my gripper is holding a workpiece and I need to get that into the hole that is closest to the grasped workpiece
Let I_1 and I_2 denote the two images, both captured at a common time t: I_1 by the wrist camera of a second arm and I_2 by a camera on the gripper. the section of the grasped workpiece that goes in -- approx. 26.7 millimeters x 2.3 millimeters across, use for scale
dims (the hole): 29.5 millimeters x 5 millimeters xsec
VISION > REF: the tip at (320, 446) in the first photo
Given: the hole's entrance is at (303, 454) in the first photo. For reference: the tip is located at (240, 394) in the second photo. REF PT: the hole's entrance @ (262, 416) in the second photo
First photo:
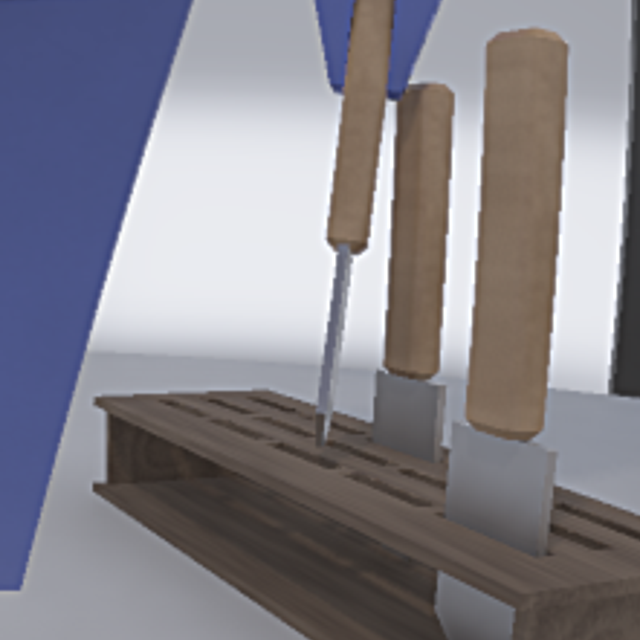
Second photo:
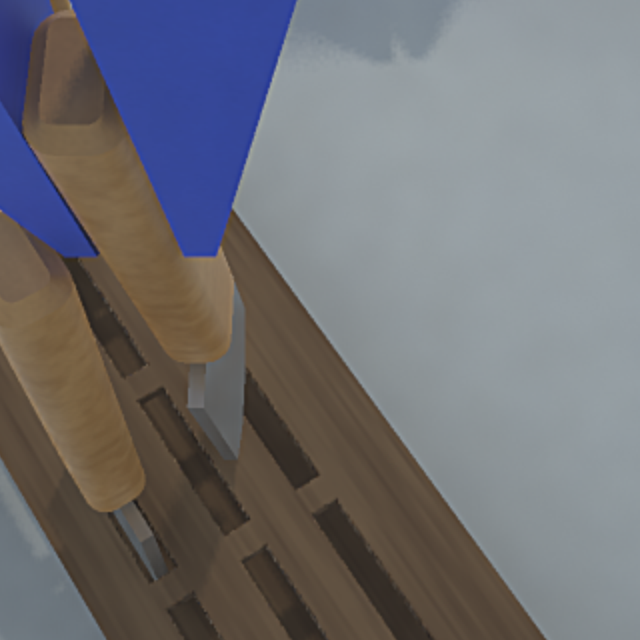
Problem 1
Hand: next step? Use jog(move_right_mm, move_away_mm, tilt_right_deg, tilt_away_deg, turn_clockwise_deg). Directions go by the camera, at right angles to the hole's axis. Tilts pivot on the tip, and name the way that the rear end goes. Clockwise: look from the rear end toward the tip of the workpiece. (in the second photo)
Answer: jog(3.3, -3.6, 5, 7, -35)
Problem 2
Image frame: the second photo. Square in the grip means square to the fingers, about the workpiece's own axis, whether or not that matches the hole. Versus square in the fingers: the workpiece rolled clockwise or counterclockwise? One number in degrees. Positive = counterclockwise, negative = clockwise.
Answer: 0
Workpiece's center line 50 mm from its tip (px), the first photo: (348, 231)
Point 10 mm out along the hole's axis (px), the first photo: (306, 412)
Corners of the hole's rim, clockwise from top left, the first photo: (265, 443), (283, 442), (346, 467), (327, 468)
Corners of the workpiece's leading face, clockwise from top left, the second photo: (239, 364), (245, 364), (242, 424), (236, 424)
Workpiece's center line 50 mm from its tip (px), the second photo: (195, 305)
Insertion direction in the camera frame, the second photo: [-0.07, 0.46, 0.88]
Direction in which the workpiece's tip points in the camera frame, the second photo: [0.00, 0.34, 0.94]
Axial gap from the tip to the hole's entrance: 2.8 mm
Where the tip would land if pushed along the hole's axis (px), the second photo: (241, 400)
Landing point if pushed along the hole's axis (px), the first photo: (319, 458)
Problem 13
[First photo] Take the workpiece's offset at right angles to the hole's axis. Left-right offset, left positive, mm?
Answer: -3.6 mm
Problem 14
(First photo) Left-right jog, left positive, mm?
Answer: 3.6 mm
